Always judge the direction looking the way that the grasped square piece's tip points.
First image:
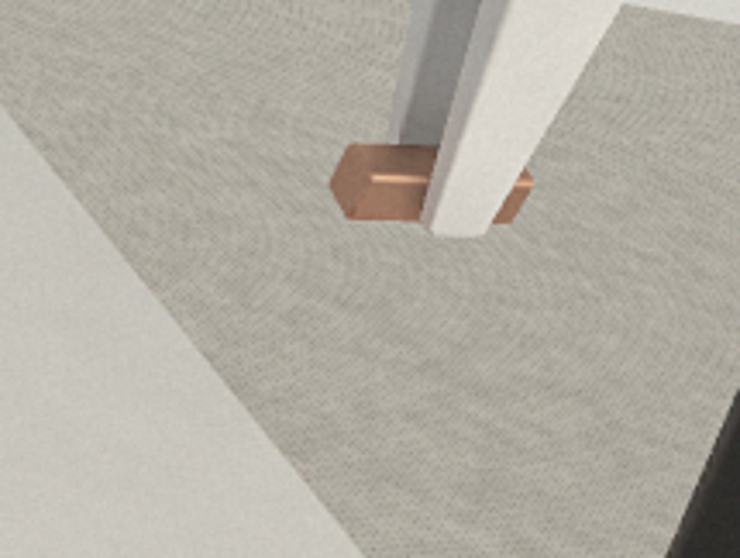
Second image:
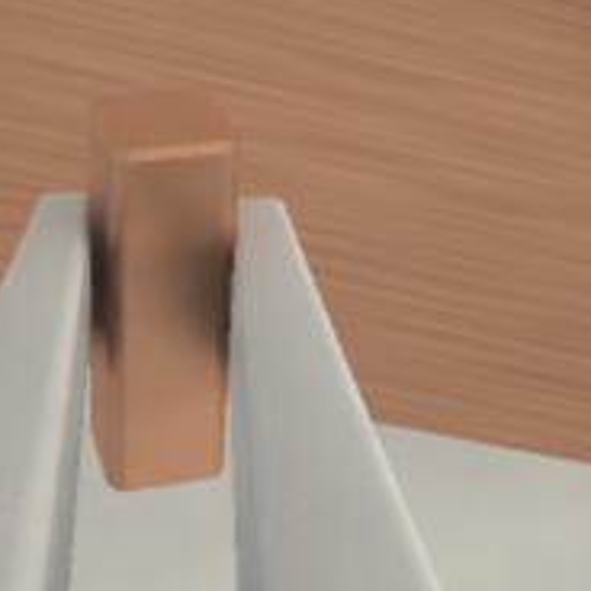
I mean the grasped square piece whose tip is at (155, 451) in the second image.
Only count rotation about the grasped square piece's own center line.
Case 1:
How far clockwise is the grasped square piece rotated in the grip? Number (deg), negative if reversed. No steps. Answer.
-14
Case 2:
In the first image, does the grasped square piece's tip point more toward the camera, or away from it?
toward
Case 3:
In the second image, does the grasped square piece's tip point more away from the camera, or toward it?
away
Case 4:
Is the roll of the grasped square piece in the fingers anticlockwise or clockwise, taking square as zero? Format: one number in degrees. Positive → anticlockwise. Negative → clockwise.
14
